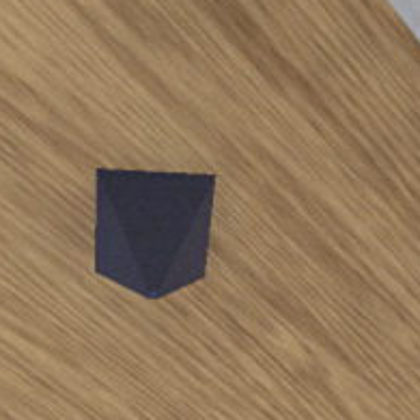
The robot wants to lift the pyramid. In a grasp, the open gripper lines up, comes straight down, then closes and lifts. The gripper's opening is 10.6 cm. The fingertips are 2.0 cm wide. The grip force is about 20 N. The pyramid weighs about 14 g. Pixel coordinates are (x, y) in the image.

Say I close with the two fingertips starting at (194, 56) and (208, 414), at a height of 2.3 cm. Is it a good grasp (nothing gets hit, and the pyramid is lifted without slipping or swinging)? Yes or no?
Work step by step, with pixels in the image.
Way in: clear.
The fingers overlap it by 1.1 cm from their tips.
Width at the pads: 1.4 cm
Once gripped, the pads press on it about 25° from head-on.
Weight: about 14 g
Center of mass: (153, 241), 0.5 cm horizontally from the middle of where it's gripped
The pads can hold that.
Answer: Yes
